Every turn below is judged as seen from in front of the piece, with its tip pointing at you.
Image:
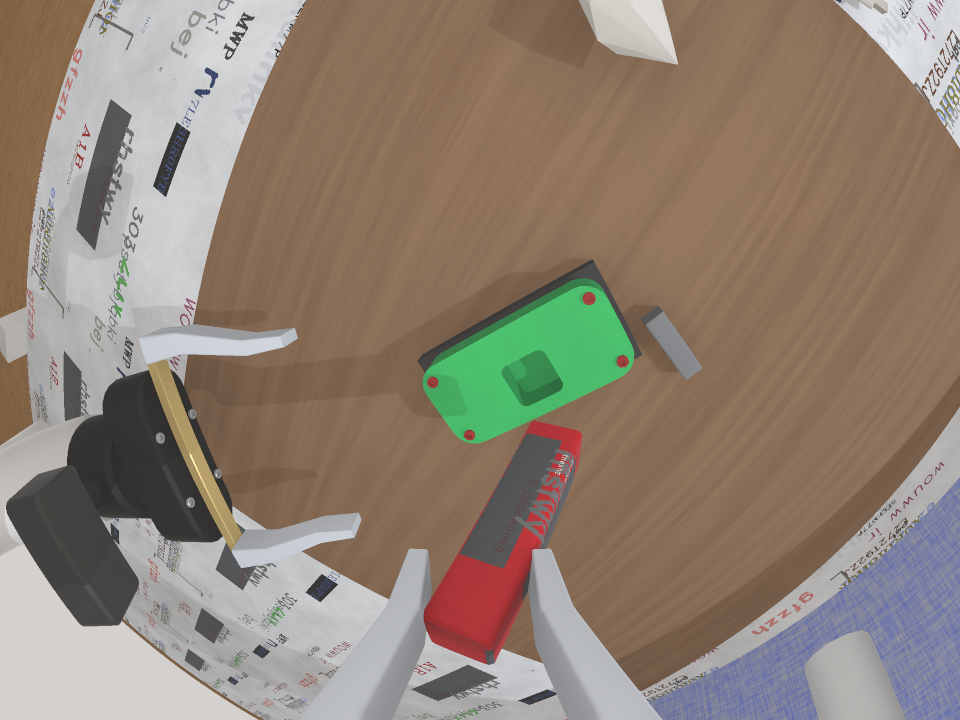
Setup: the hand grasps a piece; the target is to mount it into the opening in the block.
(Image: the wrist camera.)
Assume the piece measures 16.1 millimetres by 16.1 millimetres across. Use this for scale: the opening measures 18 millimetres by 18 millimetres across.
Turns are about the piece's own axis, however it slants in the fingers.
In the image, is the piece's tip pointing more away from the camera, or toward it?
Away
